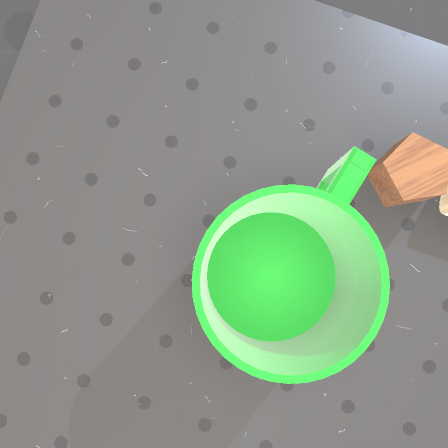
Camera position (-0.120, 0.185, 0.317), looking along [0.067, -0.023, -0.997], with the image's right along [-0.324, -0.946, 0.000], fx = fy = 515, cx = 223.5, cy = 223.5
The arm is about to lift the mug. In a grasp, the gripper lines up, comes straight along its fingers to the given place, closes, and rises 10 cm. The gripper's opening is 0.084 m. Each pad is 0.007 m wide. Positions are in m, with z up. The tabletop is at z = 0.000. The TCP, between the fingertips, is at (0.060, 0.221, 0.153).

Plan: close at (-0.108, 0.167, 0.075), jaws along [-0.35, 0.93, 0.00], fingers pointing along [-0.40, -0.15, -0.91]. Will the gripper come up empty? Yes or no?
Yes
